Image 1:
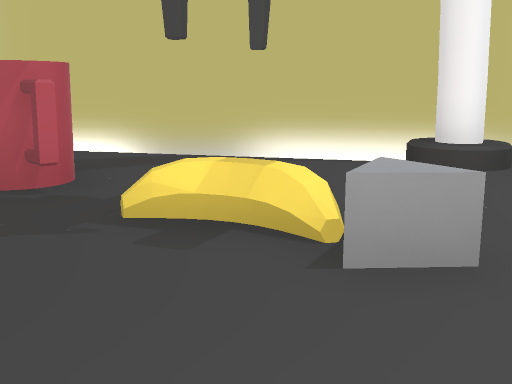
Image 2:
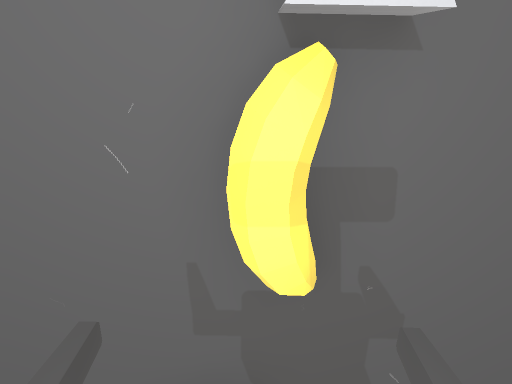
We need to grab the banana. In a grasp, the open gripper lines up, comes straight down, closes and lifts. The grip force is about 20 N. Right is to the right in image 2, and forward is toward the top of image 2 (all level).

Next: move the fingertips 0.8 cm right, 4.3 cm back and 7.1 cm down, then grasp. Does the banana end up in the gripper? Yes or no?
No
